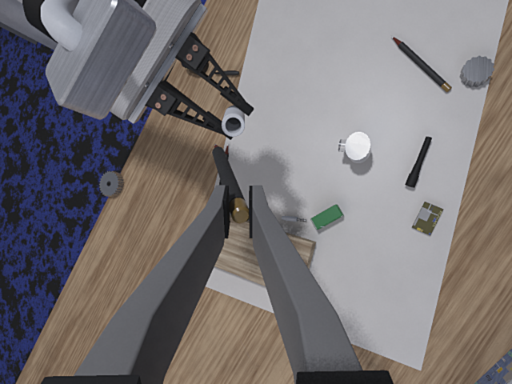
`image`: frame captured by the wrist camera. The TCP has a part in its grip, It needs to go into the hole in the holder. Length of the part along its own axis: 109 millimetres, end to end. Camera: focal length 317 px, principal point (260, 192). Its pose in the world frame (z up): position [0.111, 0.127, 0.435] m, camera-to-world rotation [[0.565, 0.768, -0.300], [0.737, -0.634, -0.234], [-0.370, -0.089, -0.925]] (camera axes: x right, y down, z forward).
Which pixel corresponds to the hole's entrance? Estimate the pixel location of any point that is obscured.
(233, 125)
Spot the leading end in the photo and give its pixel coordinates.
(215, 144)
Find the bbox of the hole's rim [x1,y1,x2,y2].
[225, 117, 241, 133]
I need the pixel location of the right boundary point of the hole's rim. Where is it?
(241, 125)
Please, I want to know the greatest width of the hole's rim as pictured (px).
16
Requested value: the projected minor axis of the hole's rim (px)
16
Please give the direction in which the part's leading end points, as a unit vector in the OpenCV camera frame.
[-0.23, -0.42, 0.88]
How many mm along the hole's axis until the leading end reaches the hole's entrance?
Unclear when looking along the axis: probably 2 to 28 mm. A look from the side would settle it.
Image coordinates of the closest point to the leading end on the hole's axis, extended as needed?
(232, 129)
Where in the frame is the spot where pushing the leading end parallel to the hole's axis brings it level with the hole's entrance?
(217, 139)
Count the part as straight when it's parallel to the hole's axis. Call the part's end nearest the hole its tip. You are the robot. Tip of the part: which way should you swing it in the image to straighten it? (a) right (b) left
a
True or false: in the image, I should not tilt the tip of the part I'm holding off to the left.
True
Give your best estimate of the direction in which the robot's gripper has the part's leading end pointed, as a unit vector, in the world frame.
[-0.72, -0.11, -0.69]
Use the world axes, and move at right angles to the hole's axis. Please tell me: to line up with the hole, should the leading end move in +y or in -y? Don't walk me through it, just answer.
+y
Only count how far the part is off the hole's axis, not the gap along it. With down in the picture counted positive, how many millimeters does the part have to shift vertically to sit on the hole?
-11 mm
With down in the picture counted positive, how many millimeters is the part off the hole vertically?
11 mm
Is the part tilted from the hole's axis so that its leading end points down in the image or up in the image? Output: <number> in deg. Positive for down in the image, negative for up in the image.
-2
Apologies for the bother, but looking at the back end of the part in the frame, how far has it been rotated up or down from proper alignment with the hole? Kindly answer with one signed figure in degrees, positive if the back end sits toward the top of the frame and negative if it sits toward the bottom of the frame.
-2°
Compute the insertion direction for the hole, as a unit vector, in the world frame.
[-0.61, 0.00, -0.79]
